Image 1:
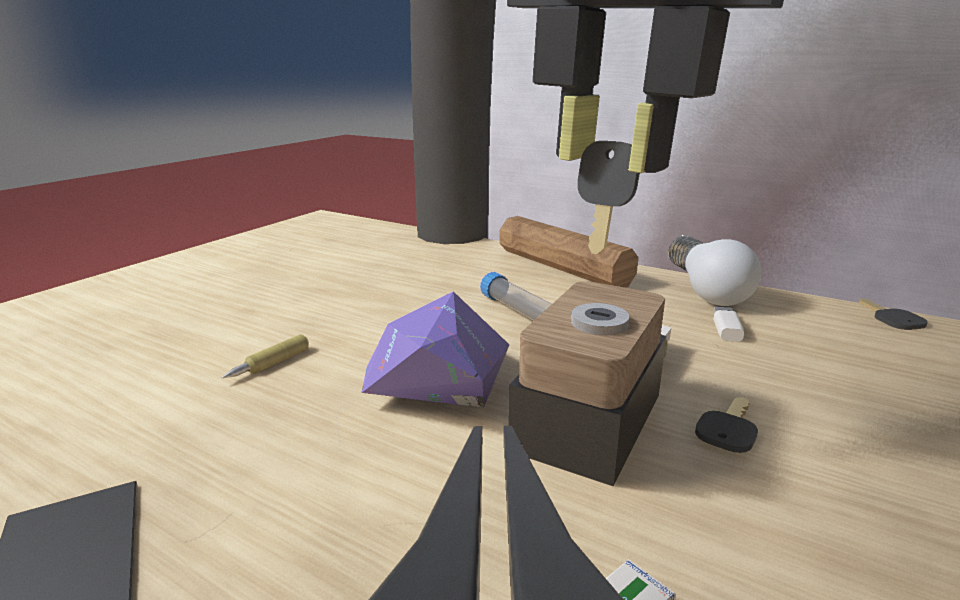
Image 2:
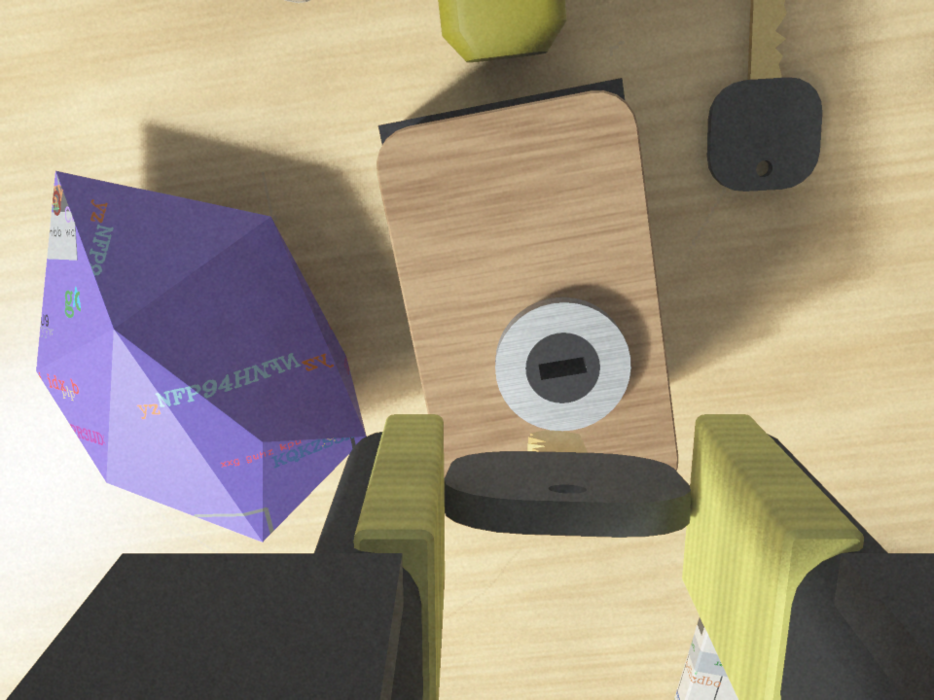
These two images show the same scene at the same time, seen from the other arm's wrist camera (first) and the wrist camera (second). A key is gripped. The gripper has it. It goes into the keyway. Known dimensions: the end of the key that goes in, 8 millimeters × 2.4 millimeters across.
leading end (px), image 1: [595, 253]
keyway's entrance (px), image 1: [600, 314]
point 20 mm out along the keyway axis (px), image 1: [603, 272]
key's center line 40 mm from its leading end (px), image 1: [610, 159]
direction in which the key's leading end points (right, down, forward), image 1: [-0.12, 0.97, 0.20]
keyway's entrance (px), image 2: [562, 368]
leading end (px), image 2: [552, 438]
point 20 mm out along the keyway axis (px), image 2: [571, 405]
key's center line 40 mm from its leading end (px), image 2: [566, 500]
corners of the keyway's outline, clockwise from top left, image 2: [538, 364], [584, 356], [587, 372], [540, 380]
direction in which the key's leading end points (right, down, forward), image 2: [0.07, -0.06, 1.00]
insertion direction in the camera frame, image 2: [0.04, -0.29, 0.96]
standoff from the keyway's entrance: 2.85 cm
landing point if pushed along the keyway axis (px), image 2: [543, 379]
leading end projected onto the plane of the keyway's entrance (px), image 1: [590, 313]
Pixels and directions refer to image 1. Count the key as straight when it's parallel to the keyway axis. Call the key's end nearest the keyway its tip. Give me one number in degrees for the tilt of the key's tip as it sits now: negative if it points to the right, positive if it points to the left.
+5°
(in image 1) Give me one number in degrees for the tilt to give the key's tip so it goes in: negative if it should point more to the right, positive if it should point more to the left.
-5°
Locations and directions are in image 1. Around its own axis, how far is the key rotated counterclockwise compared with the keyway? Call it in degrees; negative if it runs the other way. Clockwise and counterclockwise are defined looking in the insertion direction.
-11
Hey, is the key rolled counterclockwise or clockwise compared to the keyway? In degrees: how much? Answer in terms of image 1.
clockwise, 11°
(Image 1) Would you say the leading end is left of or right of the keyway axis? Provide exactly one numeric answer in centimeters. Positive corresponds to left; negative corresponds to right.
0.42
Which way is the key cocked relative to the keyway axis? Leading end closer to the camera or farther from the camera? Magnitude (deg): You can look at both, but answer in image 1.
closer, 12°
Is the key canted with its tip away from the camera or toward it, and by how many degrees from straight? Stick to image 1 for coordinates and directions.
Tip toward the camera, 12°
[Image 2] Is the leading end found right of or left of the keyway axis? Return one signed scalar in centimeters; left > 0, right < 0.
0.39
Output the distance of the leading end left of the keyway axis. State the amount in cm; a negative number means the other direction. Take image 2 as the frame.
0.39
